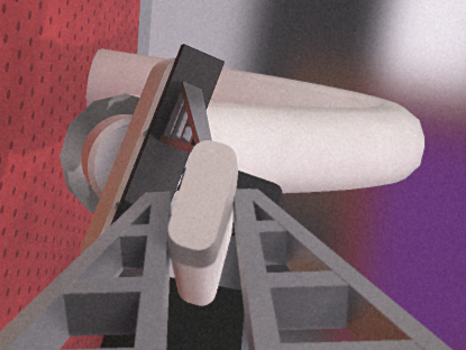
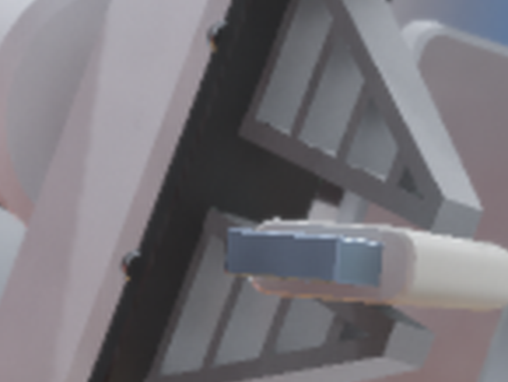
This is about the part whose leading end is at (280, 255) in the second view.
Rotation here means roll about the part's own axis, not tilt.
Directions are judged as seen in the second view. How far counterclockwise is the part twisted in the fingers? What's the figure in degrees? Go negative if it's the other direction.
18
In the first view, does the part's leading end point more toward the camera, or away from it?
Away
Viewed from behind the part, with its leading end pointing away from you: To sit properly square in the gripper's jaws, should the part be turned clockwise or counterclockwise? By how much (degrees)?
Counterclockwise, 18°
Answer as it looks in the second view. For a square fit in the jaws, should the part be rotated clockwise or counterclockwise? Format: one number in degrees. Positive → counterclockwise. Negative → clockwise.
-18
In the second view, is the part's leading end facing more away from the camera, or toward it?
Toward
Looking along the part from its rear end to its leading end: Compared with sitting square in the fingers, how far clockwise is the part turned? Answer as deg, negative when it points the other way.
18
